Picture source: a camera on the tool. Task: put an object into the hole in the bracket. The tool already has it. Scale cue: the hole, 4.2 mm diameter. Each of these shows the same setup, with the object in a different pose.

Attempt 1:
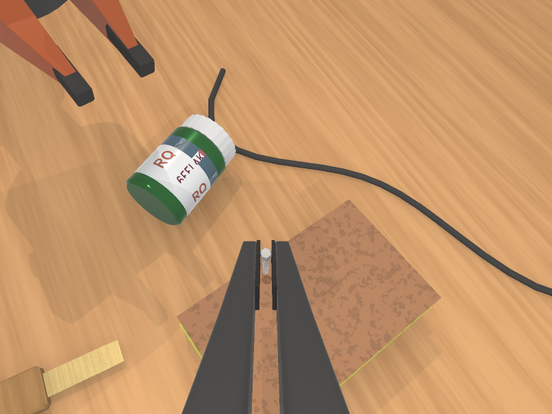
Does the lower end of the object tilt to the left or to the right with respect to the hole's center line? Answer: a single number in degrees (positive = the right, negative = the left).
1
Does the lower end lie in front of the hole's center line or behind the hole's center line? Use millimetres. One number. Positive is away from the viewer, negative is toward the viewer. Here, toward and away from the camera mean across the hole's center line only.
-3.6
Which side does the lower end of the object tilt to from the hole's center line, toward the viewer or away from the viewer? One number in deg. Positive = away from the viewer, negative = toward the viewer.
3
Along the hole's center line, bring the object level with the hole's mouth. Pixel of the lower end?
(265, 286)
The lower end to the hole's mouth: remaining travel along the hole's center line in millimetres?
22.8 mm

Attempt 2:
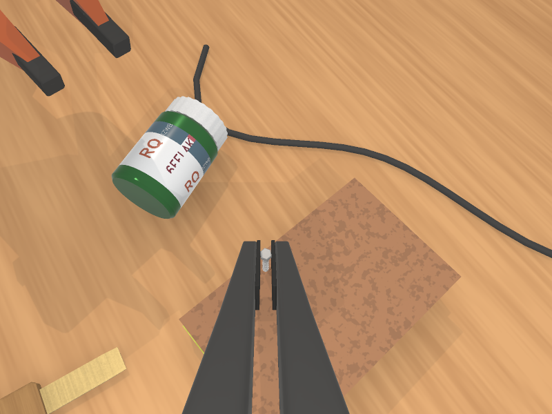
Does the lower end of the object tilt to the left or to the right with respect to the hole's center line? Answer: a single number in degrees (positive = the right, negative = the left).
0
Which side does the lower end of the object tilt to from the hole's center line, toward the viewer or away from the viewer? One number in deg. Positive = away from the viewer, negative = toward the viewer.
4
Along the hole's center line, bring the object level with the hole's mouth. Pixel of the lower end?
(265, 271)
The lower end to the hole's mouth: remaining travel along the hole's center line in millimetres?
4.3 mm

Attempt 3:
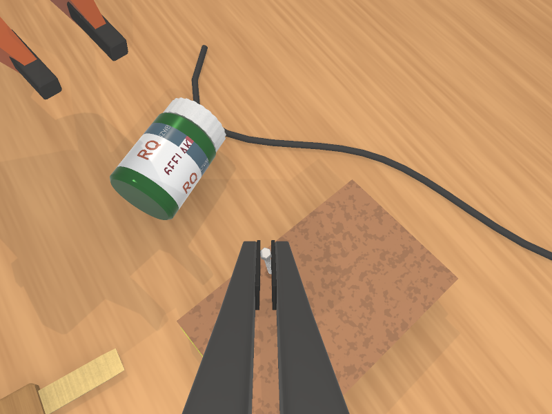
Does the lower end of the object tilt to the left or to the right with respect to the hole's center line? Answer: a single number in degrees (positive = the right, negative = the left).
6
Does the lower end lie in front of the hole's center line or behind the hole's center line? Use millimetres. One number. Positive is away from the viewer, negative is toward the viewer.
-0.6
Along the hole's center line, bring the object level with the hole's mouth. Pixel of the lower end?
(270, 274)
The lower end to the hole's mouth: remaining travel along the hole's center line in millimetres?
5.5 mm

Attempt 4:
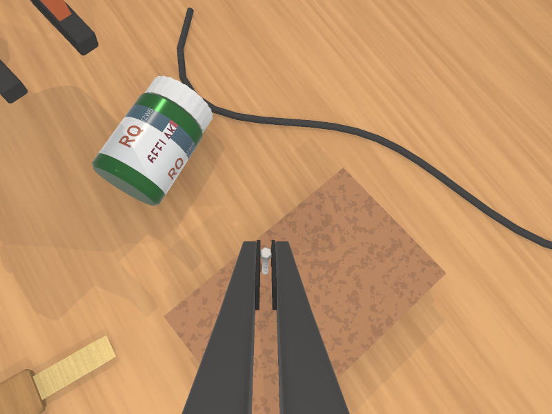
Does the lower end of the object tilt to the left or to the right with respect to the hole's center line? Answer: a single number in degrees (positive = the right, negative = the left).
-1
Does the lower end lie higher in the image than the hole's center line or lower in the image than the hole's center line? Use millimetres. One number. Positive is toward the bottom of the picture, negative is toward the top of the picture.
2.5
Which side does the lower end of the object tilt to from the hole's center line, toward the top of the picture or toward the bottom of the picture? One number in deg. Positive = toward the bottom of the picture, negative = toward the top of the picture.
9
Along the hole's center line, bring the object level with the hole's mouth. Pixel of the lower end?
(265, 272)
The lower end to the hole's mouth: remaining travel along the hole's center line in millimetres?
Unclear when looking along the axis: probably 0 to 10 mm. A side view would help.

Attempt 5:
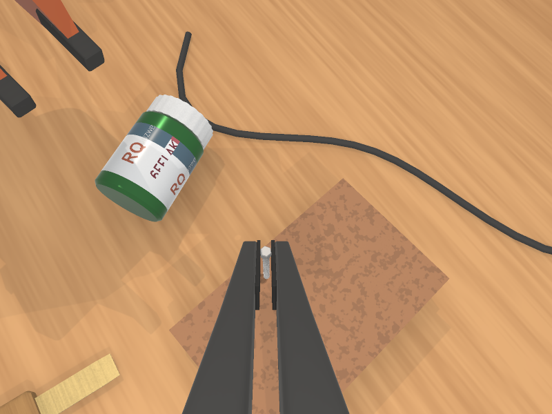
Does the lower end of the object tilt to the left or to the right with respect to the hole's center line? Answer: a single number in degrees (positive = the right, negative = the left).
1
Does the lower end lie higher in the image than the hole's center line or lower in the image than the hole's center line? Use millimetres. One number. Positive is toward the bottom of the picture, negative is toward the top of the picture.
0.0
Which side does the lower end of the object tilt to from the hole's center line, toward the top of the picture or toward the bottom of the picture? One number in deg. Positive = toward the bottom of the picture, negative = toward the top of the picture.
11
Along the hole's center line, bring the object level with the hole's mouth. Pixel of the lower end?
(266, 278)
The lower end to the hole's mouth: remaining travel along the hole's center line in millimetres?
Unclear when looking along the axis: probably 0 to 13 mm. A side view would help.

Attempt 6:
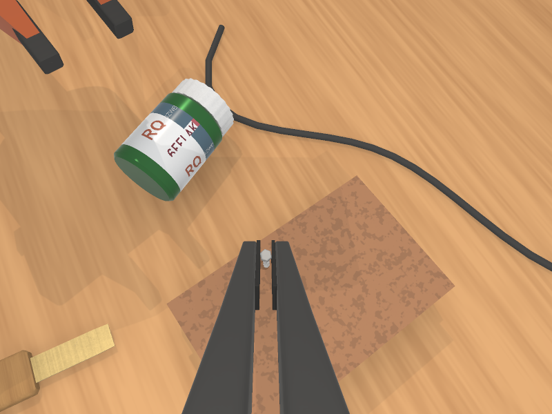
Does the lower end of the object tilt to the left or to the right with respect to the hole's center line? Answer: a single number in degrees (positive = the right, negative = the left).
1
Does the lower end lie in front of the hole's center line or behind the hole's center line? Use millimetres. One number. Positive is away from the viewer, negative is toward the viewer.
-0.7
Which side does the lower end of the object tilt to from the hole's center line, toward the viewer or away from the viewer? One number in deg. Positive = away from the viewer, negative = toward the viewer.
6
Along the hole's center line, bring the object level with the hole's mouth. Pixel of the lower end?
(266, 265)
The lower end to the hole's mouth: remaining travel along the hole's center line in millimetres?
2.1 mm

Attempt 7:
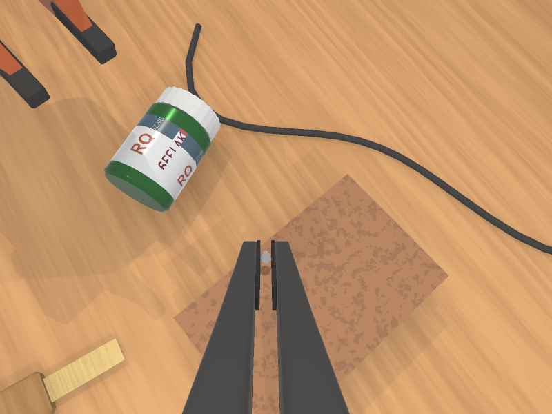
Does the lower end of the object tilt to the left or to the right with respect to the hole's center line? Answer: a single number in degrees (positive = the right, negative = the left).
-1
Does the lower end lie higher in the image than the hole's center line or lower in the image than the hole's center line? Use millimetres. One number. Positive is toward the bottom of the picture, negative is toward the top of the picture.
-6.6
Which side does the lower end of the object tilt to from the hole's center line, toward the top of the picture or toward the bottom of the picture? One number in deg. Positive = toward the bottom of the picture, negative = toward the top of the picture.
-17
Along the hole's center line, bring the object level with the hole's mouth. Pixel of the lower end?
(265, 257)
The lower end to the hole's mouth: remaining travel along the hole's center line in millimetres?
Unclear when looking along the axis: probably 0 to 15 mm. A side view would help.

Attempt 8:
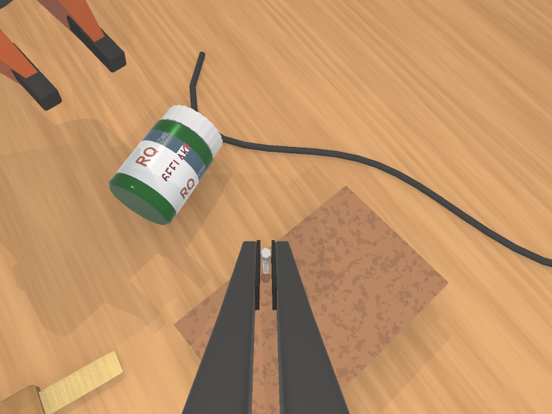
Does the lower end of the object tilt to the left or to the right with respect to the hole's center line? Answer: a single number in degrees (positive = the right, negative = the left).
0
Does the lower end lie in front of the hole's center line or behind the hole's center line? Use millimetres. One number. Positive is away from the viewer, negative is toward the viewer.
0.0
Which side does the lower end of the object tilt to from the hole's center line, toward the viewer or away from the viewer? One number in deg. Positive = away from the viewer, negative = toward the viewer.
0
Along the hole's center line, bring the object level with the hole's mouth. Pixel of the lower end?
(265, 277)
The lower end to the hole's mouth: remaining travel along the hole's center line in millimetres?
11.5 mm
